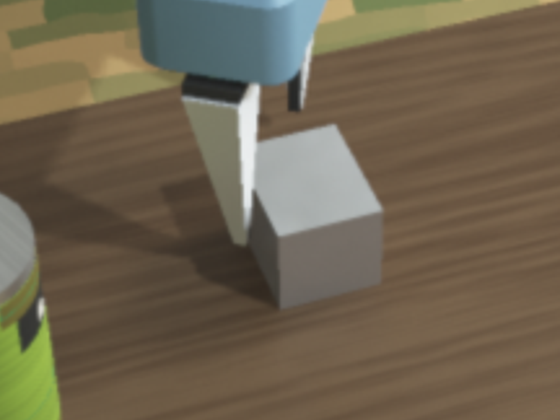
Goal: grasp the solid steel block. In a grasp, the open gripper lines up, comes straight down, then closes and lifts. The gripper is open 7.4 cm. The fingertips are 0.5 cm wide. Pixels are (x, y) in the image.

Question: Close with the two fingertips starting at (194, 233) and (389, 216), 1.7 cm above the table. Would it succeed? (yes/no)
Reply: yes
